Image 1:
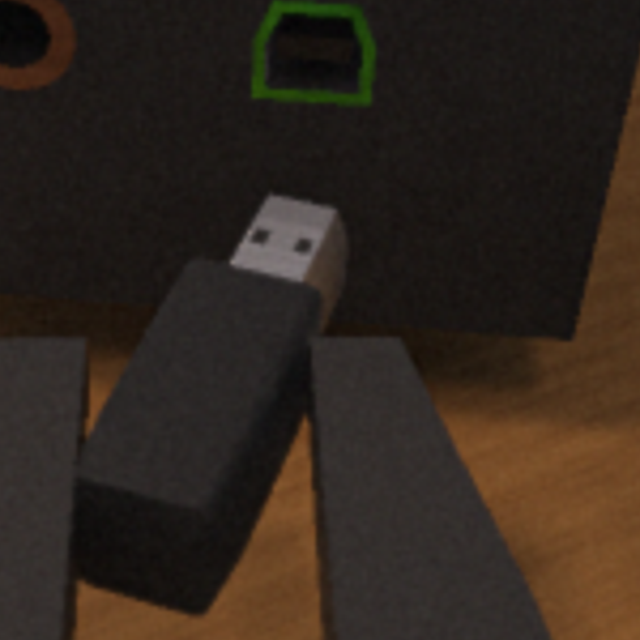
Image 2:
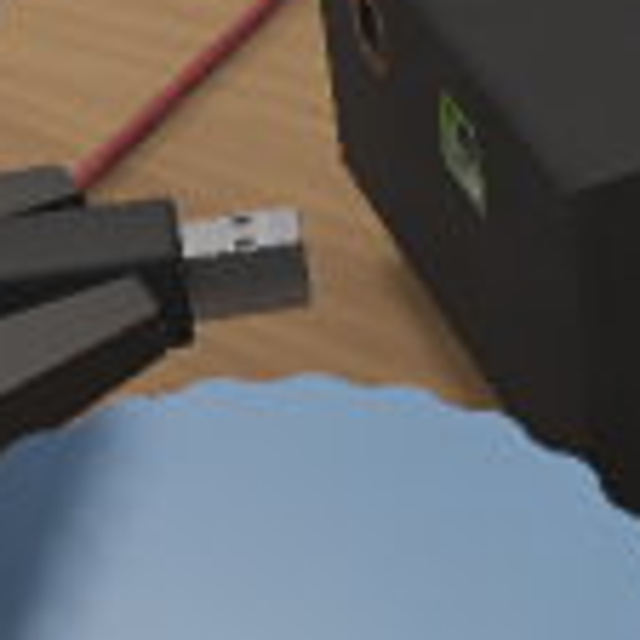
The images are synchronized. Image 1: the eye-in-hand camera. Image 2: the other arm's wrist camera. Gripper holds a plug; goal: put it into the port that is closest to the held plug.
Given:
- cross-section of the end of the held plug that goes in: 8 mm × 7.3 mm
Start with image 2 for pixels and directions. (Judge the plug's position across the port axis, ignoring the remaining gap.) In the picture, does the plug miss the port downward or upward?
It misses downward in the picture.

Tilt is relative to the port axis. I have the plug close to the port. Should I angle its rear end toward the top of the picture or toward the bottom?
Bottom

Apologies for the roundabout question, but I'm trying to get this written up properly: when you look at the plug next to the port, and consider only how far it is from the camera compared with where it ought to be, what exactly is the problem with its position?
It's too far from the camera

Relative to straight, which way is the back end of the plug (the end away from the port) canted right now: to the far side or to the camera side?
Far side

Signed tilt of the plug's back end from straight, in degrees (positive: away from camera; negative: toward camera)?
+9.8°
